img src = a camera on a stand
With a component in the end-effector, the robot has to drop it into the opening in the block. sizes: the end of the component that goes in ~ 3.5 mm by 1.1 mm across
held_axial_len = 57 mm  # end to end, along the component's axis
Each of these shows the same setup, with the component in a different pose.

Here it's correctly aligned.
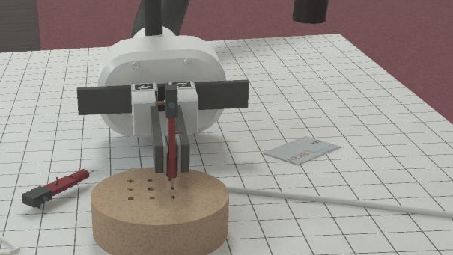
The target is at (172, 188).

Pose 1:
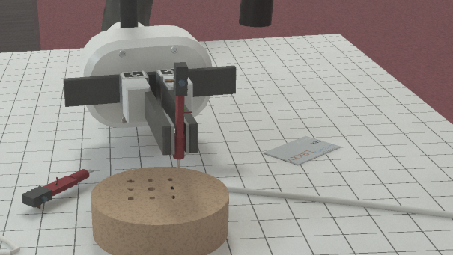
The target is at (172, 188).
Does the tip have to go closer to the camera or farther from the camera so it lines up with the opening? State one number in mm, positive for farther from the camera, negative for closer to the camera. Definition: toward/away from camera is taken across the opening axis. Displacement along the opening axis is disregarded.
+3.8
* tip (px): (178, 168)
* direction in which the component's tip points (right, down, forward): [0.03, 0.91, 0.42]
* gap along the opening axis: 13.7 mm

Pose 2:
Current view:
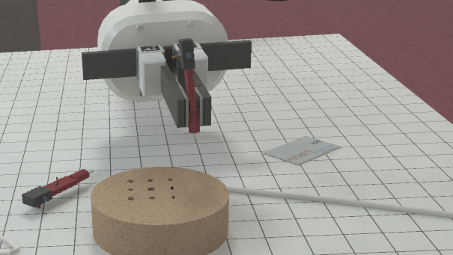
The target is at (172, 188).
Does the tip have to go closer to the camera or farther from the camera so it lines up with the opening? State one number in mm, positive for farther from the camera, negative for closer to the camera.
-12.8
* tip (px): (195, 142)
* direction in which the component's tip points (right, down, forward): [0.14, 0.94, 0.30]
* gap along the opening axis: 21.8 mm

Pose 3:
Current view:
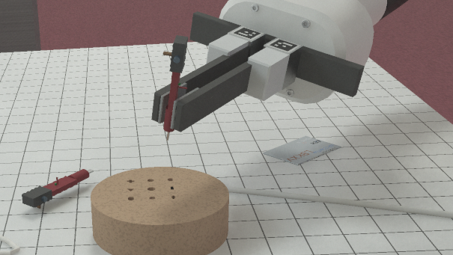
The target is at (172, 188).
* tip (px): (167, 138)
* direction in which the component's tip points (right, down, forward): [-0.04, 0.81, 0.59]
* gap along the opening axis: 29.2 mm

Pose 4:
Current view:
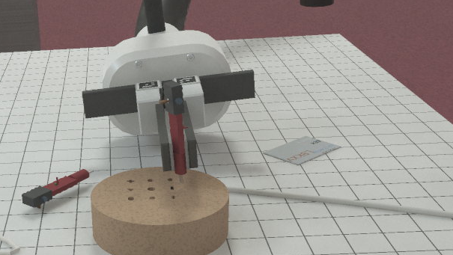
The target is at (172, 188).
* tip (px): (181, 182)
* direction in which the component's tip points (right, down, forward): [0.15, 0.89, 0.43]
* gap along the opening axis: 3.1 mm

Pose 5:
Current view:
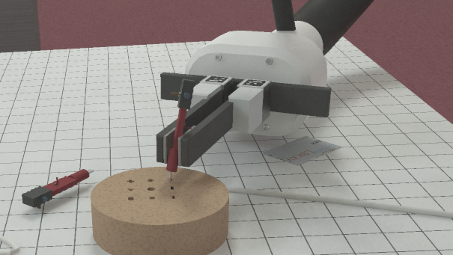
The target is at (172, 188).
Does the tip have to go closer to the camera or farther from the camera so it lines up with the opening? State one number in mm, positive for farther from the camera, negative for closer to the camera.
-3.1
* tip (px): (169, 181)
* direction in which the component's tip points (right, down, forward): [-0.15, 0.96, 0.24]
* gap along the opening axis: 2.6 mm

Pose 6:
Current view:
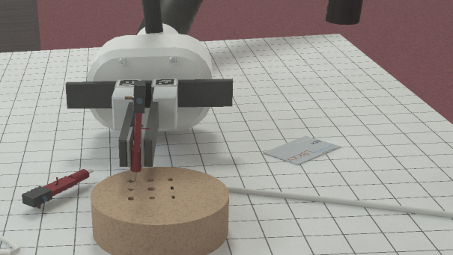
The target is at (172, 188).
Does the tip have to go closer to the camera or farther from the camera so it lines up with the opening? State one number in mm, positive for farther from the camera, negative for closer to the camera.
-11.9
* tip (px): (135, 180)
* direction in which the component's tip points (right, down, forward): [-0.01, 0.91, 0.42]
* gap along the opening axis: 0.2 mm
